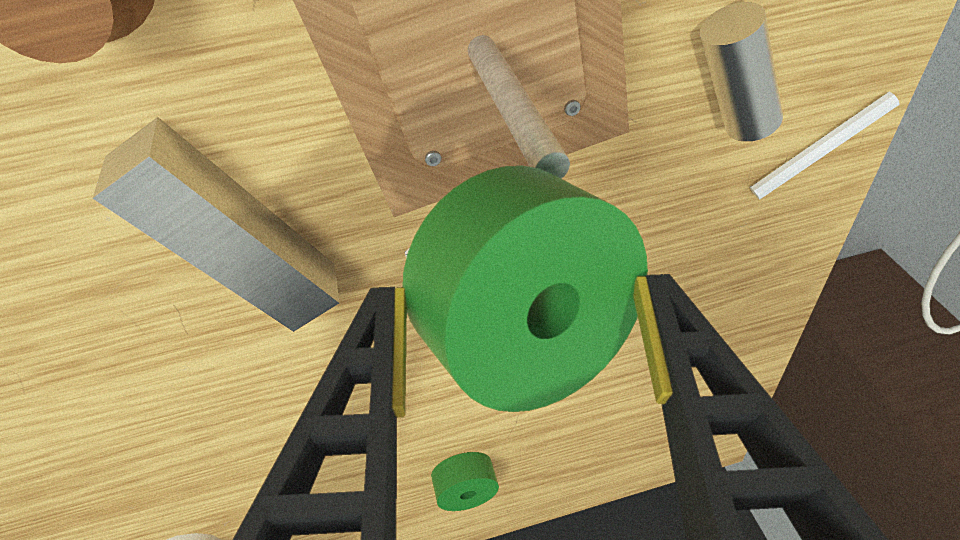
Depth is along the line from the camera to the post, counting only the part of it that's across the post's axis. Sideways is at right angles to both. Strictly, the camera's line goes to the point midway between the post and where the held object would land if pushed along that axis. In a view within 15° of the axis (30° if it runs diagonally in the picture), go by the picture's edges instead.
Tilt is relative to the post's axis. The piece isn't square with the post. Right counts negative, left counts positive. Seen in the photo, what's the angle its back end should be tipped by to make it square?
18°
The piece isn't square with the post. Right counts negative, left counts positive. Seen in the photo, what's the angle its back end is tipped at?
-18°
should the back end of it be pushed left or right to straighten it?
left
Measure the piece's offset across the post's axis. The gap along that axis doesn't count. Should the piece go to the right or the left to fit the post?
It should go to the right.
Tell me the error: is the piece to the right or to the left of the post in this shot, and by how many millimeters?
To the left, 18 millimeters
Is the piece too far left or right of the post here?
left
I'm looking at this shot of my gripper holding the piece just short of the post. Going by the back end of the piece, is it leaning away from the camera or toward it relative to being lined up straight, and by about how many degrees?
Toward the camera, 9°
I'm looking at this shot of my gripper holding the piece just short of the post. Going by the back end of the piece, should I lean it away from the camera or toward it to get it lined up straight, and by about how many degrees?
Away from the camera, 9°
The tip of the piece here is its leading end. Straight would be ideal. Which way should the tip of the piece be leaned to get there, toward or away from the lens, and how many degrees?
Toward the lens, 9°
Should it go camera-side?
Yes.
